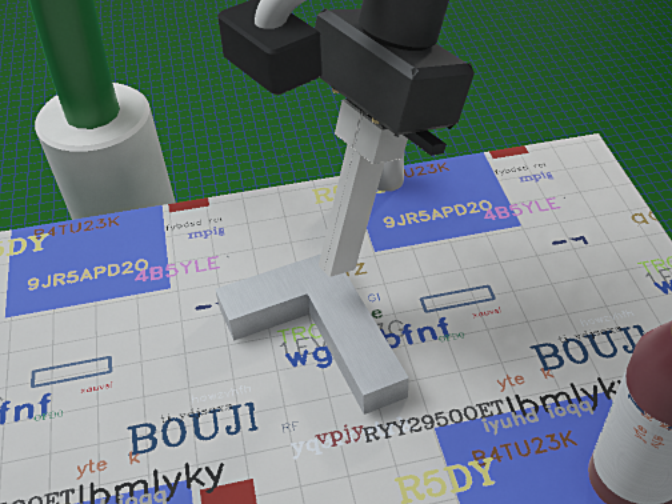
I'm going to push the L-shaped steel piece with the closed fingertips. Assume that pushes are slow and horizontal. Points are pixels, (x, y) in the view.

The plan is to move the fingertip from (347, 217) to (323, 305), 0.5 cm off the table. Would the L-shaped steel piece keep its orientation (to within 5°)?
Yes
